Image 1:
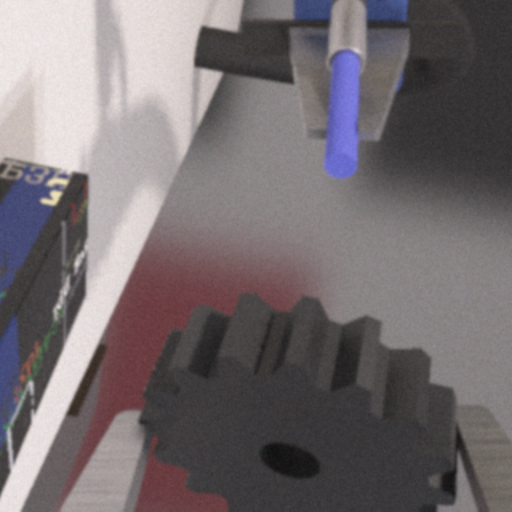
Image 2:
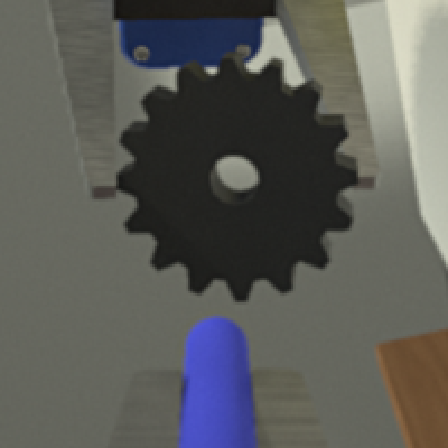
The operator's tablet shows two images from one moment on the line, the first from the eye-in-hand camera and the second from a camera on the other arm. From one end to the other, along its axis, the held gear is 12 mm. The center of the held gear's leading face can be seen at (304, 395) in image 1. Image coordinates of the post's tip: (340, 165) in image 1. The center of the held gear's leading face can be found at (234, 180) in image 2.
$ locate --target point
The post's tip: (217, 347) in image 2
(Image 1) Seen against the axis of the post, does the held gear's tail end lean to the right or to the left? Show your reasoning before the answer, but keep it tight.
Leading end at (304, 395)
10 mm back along its center line: (292, 448)
If it were straight, that would be at (300, 449)
The difference has a component of 7.7 px to the left
At about 5.99 px/mm, that's 7.7 / 5.99 = 1.3 mm
Its tail end leans asin(1.3 / 10) = 7° that way, so its leading end points to the right
=> left

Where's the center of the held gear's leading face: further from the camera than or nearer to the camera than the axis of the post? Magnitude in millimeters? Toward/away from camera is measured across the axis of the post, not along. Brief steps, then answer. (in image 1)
Image 1: leading end at (304, 395), post at (340, 165)
Image 2: leading end at (234, 180), post at (217, 347)
Let g be the gap along the axis, d the offset away from image 1's camera, and s the offset to the right in image 1
s ≈ -4.3 mm
In image 1 it looks 41.4 mm out along the axis: 0.62 g + 0.78 d + 0.01 s = 41.4
In image 2 it looks 33.7 mm out along the axis: 0.4 g - 0.92 d - 0.04 s = 33.7
Solving: g = 72.8 mm, d = -4.8 mm
=> 4.8 mm nearer

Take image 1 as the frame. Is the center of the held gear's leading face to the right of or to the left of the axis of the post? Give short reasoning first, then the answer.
Leading end at (304, 395), post at (340, 165)
Gap along the axis ≈ 72.8 mm
Pushed straight on, it lands at (325, 149)
Its miss has a component of 16.0 px to the left
Scale that way ≈ 3.75 px/mm
Offset = 16.0 / 3.75 = 4.3 mm
=> left

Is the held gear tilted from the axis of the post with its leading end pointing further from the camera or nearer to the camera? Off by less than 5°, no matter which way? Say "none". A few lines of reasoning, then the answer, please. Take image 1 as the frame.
Leading end at (304, 395)
10 mm back along its center line: (292, 448)
If it were straight, that would be at (300, 449)
The difference has a component of 0.3 px further from the camera
At about 3.22 px/mm, that's 0.3 / 3.22 = 0.1 mm
Its tail end leans asin(0.1 / 10) = 1° that way, so its leading end points nearer to the camera
=> none
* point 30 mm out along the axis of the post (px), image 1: (336, 245)
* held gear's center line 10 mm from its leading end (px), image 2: (238, 169)
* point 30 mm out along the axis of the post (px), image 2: (216, 273)
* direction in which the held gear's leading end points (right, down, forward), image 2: [-0.14, 0.04, -0.99]
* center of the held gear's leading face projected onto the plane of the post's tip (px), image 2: (245, 311)

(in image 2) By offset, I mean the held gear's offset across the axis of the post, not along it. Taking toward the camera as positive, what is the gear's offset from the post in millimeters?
4.9 mm
